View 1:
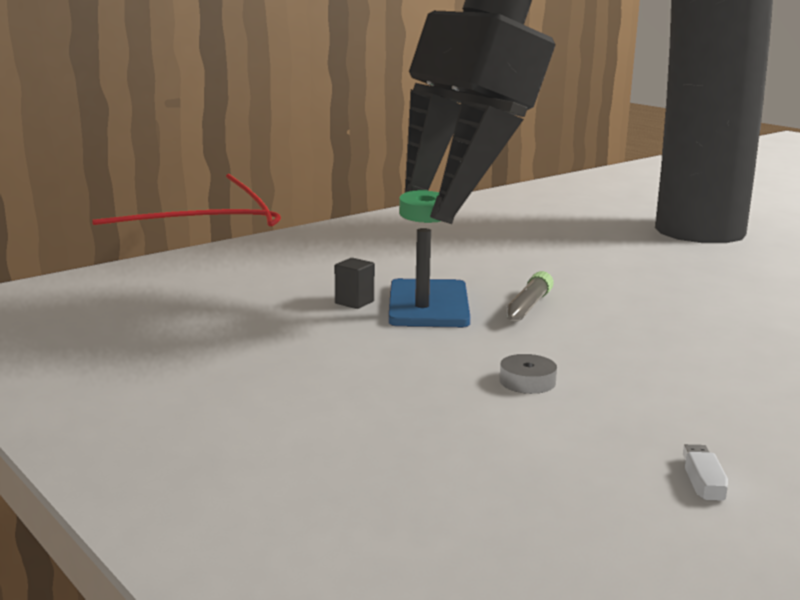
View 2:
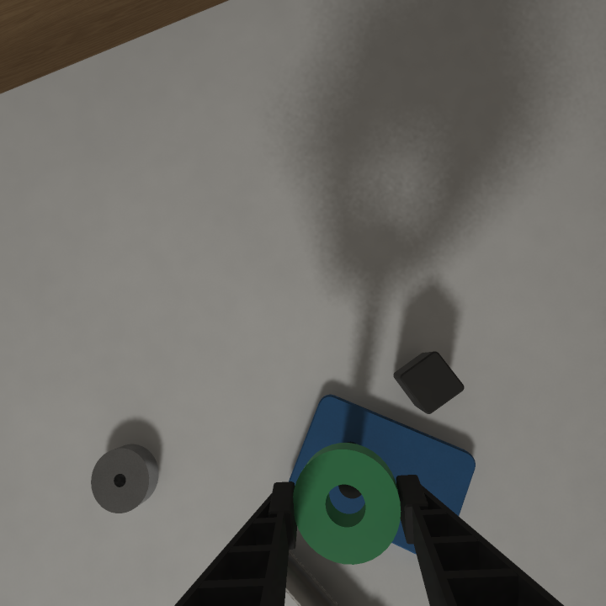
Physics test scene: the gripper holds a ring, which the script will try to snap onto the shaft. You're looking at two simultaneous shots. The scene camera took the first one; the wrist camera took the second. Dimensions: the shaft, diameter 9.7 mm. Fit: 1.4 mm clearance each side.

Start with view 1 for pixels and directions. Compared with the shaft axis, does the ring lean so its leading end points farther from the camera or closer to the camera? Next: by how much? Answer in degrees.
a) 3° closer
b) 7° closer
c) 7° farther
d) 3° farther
d

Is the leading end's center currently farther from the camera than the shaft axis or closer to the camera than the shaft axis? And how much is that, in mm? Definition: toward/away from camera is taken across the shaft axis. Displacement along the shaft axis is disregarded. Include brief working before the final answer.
View 1: leading end at (425, 214), shaft at (423, 230)
View 2: leading end at (347, 494), shaft at (351, 484)
Let g be the gap along the axis, d the offset away from view 1's camera, and s the offset to the right in view 1
s ≈ 0.5 mm
In view 1 it looks 10.0 mm out along the axis: 0.96 g + 0.27 d = 10.0
In view 2 it looks -1.4 mm across the axis (right is positive): 0.92 d - 0.39 s = -1.4
Solving: g = 10.8 mm, d = -1.3 mm
Answer: 1.3 mm closer

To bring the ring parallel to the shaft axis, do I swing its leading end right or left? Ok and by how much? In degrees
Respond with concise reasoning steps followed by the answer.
Leading end at (425, 214)
10 mm back along its center line: (425, 199)
If it were straight, that would be at (425, 199)
The difference has a component of 0.3 px right
At about 1.56 px/mm, that's 0.3 / 1.56 = 0.2 mm
Its back end leans asin(0.2 / 10) = 1° that way, so its leading end points left
Answer: 1° right

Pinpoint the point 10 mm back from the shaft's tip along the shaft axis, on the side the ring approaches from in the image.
(424, 215)

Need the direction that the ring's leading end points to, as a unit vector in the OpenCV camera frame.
[-0.03, 0.92, 0.40]

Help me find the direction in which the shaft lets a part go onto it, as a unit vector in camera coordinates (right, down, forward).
[-0.01, 0.94, 0.34]

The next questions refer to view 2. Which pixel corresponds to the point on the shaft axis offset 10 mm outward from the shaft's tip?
(351, 493)

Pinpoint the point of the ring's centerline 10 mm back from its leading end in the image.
(345, 504)

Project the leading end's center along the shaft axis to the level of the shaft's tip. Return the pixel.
(347, 484)

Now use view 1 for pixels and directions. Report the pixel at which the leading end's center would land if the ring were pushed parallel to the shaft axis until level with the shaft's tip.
(424, 230)
